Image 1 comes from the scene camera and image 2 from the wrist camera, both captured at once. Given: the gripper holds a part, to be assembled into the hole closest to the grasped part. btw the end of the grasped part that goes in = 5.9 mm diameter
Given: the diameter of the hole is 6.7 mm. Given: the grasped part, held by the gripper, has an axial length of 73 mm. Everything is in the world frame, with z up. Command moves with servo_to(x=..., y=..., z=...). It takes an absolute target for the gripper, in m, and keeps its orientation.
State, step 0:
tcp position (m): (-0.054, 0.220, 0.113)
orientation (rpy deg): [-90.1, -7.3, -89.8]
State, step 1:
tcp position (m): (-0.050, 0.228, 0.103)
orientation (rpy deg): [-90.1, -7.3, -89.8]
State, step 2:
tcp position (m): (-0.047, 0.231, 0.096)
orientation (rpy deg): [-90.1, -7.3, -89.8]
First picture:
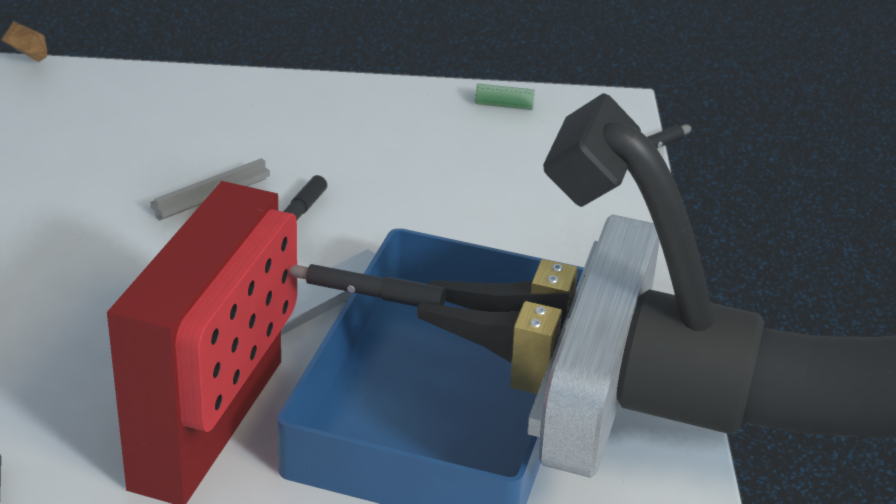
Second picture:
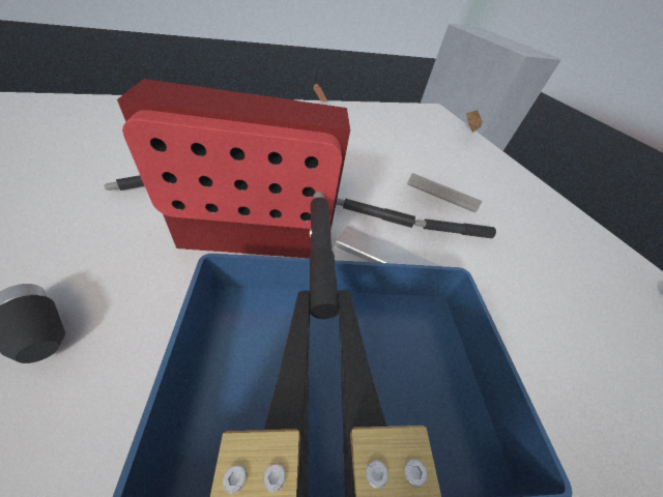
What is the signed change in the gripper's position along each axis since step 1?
(0.003, 0.003, -0.007)
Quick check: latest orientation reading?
[-90.1, -7.3, -89.8]
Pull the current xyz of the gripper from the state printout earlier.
(-0.047, 0.231, 0.096)
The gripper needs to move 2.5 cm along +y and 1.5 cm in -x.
servo_to(x=-0.062, y=0.256, z=0.096)
